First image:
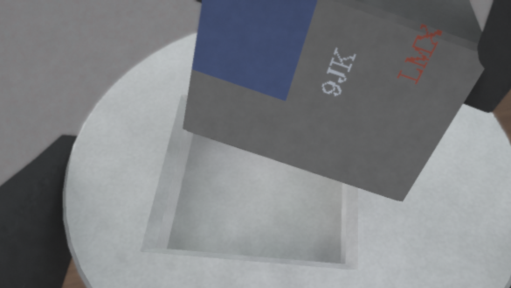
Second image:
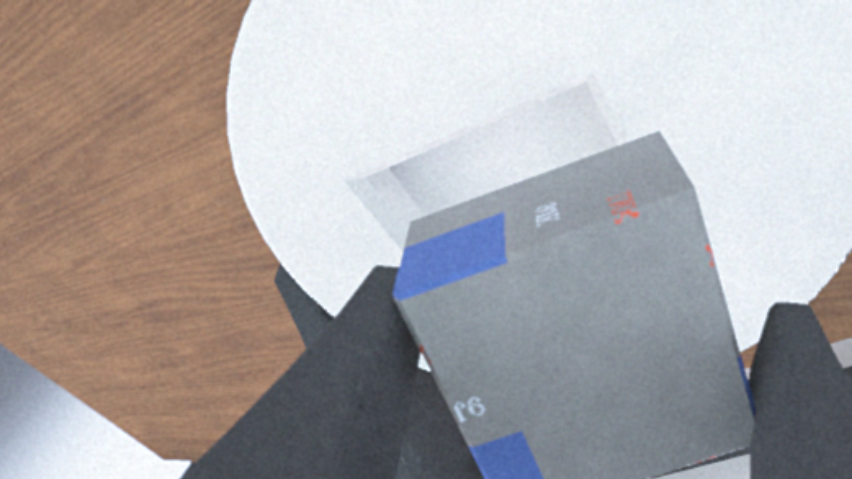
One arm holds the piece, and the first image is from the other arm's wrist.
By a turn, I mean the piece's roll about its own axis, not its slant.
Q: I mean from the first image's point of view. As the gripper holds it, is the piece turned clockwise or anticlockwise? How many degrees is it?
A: Anticlockwise, 23°
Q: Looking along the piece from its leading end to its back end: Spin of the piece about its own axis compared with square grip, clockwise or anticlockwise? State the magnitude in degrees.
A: Clockwise, 23°
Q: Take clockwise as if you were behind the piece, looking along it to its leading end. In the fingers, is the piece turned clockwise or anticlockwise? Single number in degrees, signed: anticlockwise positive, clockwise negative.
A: 23
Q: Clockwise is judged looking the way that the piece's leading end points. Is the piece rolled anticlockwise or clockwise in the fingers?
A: Anticlockwise
